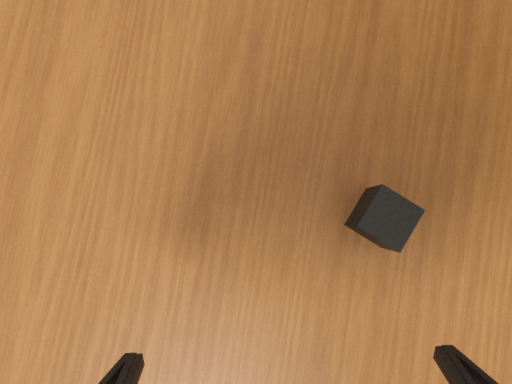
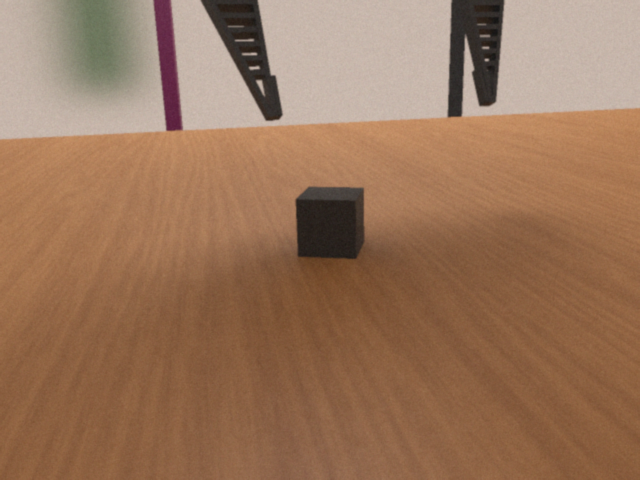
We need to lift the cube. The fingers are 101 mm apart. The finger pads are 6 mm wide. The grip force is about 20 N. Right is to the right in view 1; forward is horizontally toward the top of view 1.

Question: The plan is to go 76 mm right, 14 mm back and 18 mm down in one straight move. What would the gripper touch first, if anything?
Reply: Nothing
